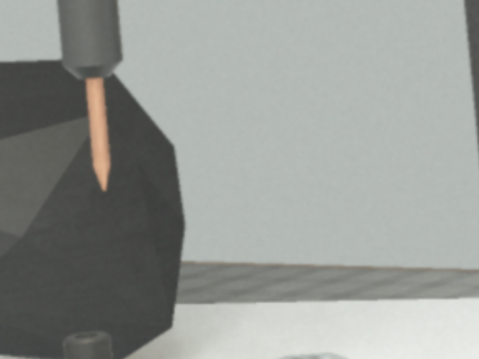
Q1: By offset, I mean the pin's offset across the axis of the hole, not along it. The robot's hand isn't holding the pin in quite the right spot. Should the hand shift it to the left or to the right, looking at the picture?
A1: It should shift it to the left.
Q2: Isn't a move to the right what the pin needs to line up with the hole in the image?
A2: No
